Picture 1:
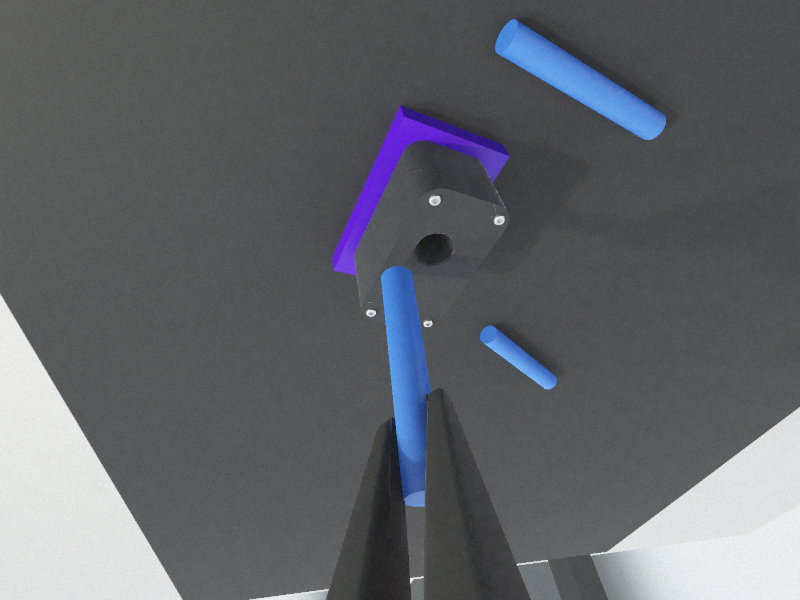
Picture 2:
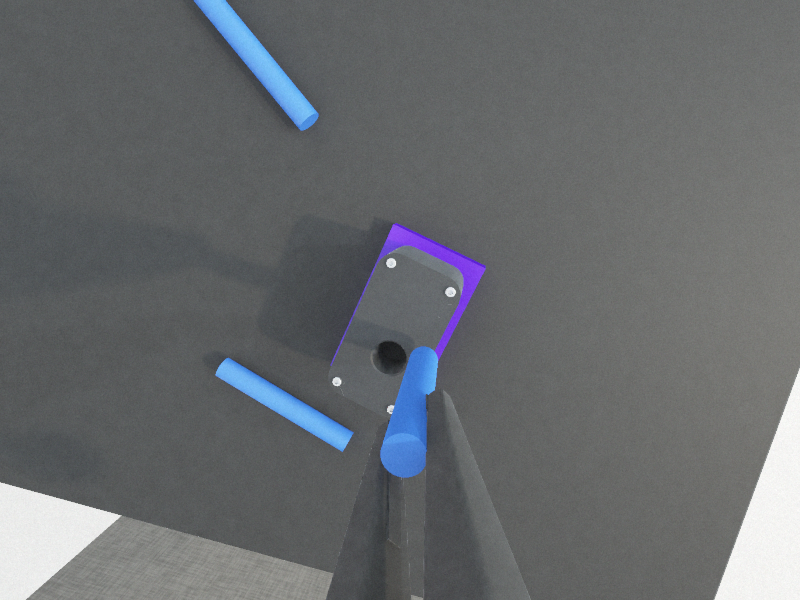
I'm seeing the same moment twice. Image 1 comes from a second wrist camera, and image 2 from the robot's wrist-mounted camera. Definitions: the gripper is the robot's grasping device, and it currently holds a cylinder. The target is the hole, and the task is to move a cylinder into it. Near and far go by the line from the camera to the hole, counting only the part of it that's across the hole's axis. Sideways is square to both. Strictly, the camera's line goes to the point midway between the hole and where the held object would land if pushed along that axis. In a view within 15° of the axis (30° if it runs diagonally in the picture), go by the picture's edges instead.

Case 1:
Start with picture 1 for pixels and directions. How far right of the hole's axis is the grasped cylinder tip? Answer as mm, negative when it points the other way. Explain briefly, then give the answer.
Tip at x=396, y=277, hole at x=434, y=250
Gap along the axis ≈ 9.6 mm
Pushed straight in, it lands at x=393, y=261
Its miss has a component of 43.0 px left
Scale that way ≈ 2.49 px/mm
Offset = 43.0 / 2.49 = 17.3 mm
So: -17.3

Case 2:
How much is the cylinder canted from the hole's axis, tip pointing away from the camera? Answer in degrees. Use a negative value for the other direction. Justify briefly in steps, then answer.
Tip at x=396, y=277
50 mm back along its center line: x=411, y=388
If it were straight, that would be at x=420, y=384
The difference has a component of 2.2 px away from the camera
At about 1.73 px/mm, that's 2.2 / 1.73 = 1.3 mm
Its back end leans asin(1.3 / 50) = 1° that way, so its tip points towards the camera
So: -1

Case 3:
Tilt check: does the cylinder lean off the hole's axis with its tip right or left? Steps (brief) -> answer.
Tip at x=396, y=277
50 mm back along its center line: x=411, y=388
If it were straight, that would be at x=420, y=384
The difference has a component of 10.3 px left
At about 3.12 px/mm, that's 10.3 / 3.12 = 3.3 mm
Its back end leans asin(3.3 / 50) = 4° that way, so its tip points right
So: right
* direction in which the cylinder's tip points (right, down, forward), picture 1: [-0.10, -0.74, 0.66]
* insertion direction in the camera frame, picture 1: [-0.16, -0.71, 0.68]
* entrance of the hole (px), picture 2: x=389, y=358
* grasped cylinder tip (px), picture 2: x=423, y=360
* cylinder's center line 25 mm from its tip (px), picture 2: x=419, y=379
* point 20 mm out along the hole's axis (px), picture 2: x=380, y=373
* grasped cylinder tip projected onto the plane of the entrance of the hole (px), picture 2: x=426, y=353
